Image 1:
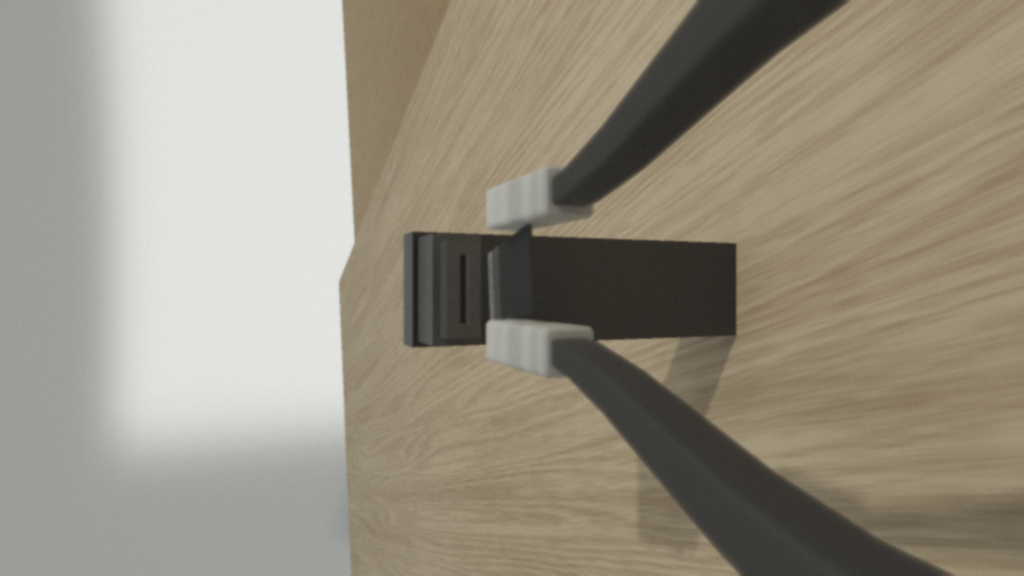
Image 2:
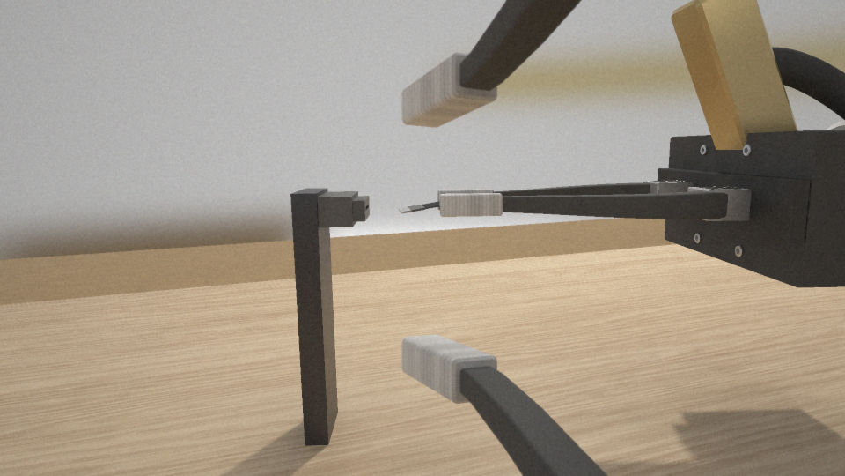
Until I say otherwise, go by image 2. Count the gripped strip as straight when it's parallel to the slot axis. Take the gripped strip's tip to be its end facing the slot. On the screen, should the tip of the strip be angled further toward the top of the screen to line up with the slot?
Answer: Yes
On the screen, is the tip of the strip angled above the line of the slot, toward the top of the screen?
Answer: No
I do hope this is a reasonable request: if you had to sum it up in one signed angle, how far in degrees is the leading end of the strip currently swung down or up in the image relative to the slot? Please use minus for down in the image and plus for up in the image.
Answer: -9°
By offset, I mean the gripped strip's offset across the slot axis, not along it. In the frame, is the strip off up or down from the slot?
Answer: down
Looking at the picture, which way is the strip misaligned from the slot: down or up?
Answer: Down
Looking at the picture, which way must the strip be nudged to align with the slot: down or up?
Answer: Up
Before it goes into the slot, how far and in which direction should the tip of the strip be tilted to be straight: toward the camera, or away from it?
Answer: 6° away from the camera
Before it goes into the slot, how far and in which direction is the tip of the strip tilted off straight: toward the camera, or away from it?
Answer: 6° toward the camera
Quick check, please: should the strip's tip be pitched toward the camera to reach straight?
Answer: No
